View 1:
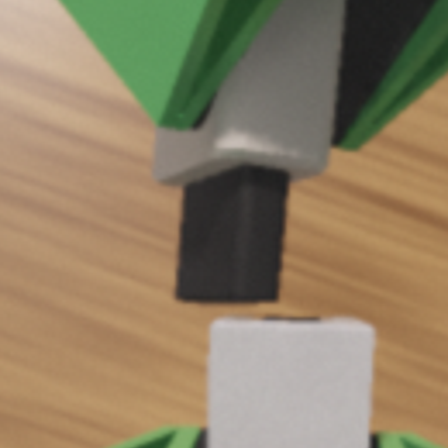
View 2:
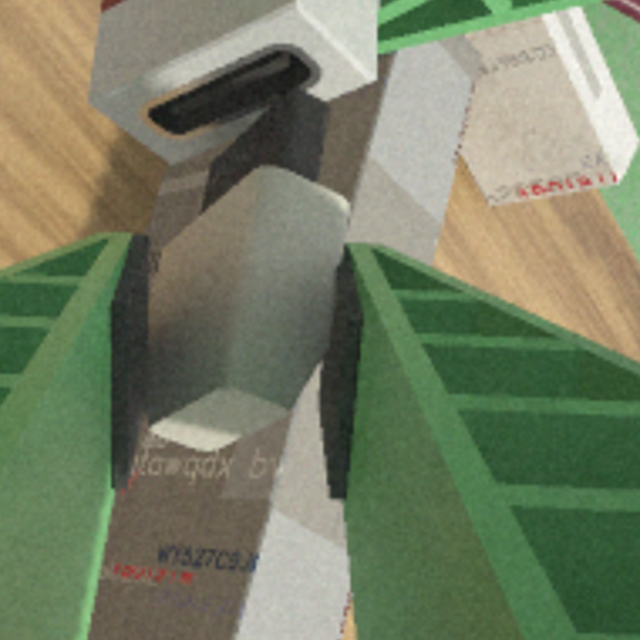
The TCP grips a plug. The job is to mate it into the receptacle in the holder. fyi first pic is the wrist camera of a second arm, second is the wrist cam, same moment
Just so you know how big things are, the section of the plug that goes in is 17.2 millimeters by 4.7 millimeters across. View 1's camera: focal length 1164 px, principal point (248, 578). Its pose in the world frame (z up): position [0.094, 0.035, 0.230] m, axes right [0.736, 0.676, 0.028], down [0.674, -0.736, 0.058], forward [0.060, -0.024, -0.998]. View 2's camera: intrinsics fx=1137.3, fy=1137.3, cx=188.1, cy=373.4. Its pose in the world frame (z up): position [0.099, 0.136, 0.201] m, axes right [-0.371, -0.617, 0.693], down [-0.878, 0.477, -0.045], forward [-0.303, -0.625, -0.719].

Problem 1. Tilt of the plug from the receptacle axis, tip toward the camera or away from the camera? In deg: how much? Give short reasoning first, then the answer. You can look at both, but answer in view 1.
If it were straight, the plug would be seen about 89° from end-on
It's seen about 93° from end-on
Its rear end leans 93 - 89 = 4° away from the camera, so its tip points toward the camera
=> 4 degrees toward
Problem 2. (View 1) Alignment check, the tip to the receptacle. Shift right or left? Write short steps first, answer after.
Tip at (223, 302), receptacle at (292, 319)
Gap along the axis ≈ 1.3 mm
Pushed straight in, it lands at (222, 317)
Its miss has a component of 69.2 px left
Scale that way ≈ 11.23 px/mm
Offset = 69.2 / 11.23 = 6.2 mm
=> right
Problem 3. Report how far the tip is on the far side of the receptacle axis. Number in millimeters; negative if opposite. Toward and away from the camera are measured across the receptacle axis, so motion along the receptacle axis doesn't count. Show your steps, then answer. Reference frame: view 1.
View 1: tip at (223, 302), receptacle at (292, 319)
View 2: tip at (267, 136), receptacle at (226, 94)
Let g be the gap along the axis, d the offset away from view 1's camera, and s the offset to the right in view 1
s ≈ -6.2 mm
In view 1 it looks 1.3 mm out along the axis: 1.0 g + 0.02 d = 1.3
In view 2 it looks 4.3 mm across the axis (right is positive): -0.73 d - 0.68 s = 4.3
Solving: g = 1.3 mm, d = -0.1 mm
=> -0.1
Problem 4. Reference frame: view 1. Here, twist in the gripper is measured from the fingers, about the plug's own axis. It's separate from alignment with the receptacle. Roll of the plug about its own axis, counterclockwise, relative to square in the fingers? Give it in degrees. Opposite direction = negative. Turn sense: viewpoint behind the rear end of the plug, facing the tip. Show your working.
Across its tip, its midline runs from (198, 299) to (247, 304)
Square in the fingers, that would run from (205, 299) to (240, 304)
So it's rolled about 29° clockwise
=> -29
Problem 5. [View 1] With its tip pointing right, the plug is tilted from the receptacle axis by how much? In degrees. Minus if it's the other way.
-4
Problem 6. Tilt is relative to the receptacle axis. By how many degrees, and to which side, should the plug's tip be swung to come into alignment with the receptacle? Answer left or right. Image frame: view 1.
4 degrees, right
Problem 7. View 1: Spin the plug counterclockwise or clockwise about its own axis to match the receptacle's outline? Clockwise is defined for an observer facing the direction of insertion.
clockwise
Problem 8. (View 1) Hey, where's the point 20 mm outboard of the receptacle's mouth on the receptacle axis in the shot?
(300, 78)
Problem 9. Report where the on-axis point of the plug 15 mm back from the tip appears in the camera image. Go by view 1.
(238, 124)
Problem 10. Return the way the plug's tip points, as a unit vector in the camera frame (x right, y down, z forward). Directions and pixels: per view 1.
[-0.09, 0.98, 0.18]
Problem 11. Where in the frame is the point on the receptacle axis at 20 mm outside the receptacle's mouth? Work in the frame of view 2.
(210, 277)
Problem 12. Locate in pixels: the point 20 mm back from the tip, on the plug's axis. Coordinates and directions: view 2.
(235, 313)
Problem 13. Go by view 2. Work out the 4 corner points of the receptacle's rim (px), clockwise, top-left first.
(141, 112), (286, 45), (318, 76), (174, 138)
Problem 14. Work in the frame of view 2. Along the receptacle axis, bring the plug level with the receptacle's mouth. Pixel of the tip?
(267, 125)
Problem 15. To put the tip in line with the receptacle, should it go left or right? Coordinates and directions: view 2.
left
